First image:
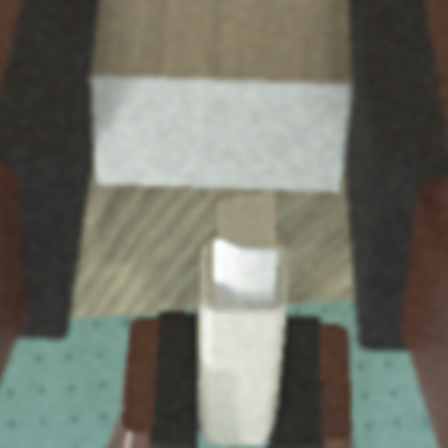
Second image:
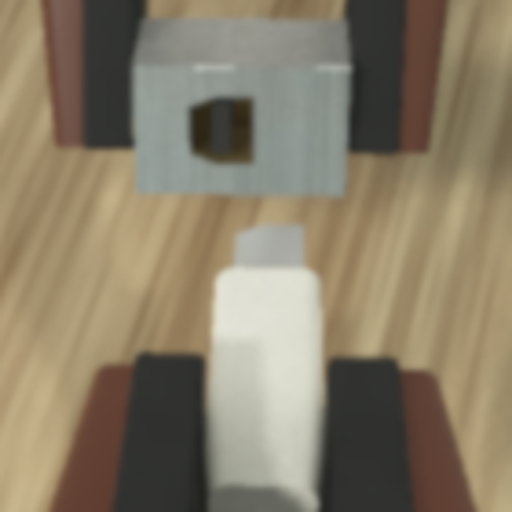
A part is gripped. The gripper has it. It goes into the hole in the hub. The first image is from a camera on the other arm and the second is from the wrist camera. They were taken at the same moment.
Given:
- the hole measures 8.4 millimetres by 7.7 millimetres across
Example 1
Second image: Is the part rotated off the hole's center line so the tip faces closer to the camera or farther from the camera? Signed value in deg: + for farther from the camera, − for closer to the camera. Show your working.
If it were straight, the part would be seen about 26° from end-on
It's seen about 29° from end-on
Its rear end leans 29 - 26 = 3° farther from the camera, so its tip points closer to the camera
=> -3

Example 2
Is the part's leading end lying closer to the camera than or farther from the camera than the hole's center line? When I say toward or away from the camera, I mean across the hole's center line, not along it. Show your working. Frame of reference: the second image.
The second image: tip at [268, 256], hole at [221, 130]
The first image: tip at [247, 221], hole at [199, 128]
Let g be the gap along the axis, d the offset away from the second image's camera, and s the offset to the right in the second image
s ≈ 6.1 mm
In the second image it looks 13.1 mm out along the axis: 0.38 g + 0.93 d - 0.03 s = 13.1
In the first image it looks 11.1 mm out along the axis: 0.64 g - 0.77 d - 0.01 s = 11.1
Solving: g = 23.2 mm, d = 4.8 mm
=> Farther
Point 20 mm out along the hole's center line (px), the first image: [197, 237]
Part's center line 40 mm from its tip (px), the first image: [237, 380]
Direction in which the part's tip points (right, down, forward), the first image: [0.02, -0.67, -0.74]
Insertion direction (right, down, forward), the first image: [0.02, -0.71, -0.71]
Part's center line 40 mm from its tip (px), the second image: [264, 466]
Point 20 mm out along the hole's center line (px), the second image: [215, 200]
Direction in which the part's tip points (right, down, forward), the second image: [0.04, -0.59, 0.81]
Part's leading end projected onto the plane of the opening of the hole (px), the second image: [270, 171]
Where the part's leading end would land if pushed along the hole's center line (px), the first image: [254, 95]

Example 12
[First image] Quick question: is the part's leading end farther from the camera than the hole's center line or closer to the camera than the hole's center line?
Farther

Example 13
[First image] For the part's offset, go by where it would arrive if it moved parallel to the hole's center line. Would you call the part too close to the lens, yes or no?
No

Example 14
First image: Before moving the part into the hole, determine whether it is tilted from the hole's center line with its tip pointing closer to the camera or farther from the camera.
Closer

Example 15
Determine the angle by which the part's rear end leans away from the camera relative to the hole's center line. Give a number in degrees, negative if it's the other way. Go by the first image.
3
